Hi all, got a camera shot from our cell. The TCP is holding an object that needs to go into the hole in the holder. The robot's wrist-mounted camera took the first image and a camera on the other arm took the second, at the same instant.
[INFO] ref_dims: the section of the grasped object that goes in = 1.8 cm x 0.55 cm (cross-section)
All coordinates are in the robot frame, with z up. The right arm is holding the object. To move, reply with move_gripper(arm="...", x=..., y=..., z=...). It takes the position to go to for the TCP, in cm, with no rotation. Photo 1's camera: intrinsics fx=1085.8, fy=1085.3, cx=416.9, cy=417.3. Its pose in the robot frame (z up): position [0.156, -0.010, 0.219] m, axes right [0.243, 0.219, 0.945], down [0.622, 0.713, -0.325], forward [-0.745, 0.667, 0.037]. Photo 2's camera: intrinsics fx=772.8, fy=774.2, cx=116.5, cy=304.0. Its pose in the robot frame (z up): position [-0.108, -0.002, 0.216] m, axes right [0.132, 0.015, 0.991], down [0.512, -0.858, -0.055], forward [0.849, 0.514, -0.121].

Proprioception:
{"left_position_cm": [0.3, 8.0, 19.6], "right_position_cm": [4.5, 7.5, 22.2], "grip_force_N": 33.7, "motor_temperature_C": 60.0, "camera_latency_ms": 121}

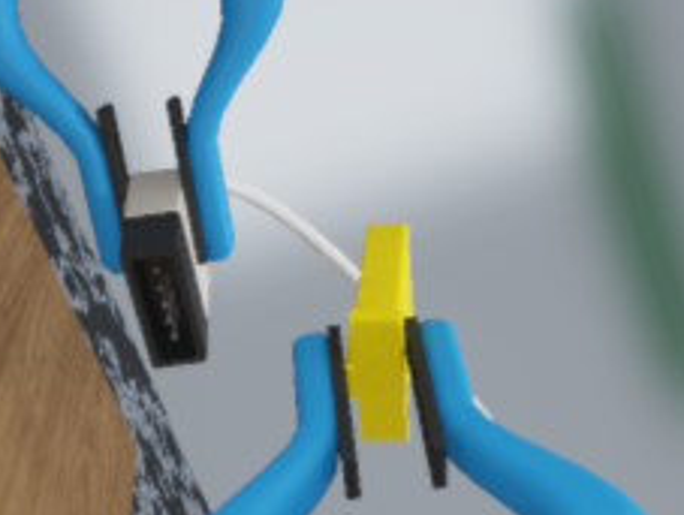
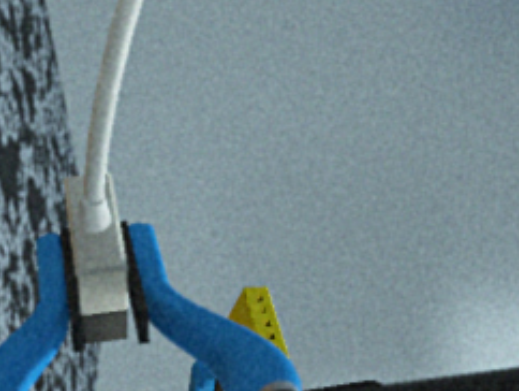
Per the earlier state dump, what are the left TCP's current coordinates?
[0.3, 8.0, 19.6]
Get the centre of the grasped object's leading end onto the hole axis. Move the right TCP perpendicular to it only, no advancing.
move_gripper(arm="right", x=4.1, y=7.6, z=18.9)
